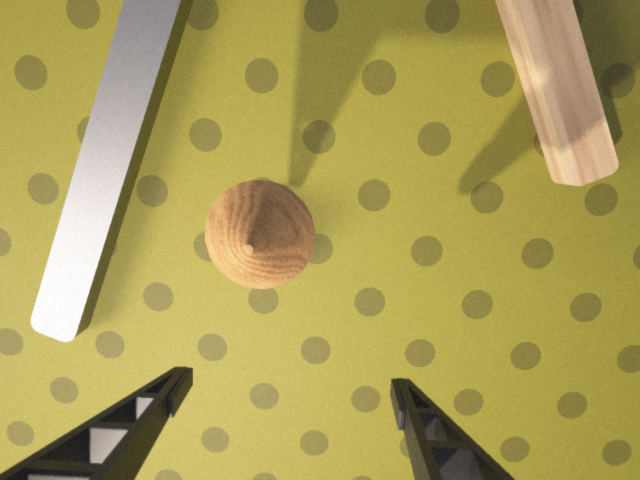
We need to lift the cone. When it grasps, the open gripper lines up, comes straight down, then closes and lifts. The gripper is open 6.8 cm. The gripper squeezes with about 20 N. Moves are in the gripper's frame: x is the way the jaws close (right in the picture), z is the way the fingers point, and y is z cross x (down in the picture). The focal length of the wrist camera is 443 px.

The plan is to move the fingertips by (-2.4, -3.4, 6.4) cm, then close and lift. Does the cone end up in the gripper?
No.

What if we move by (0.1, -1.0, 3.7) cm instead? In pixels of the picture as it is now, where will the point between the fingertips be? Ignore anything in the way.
(302, 314)

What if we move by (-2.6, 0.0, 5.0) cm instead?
(244, 322)
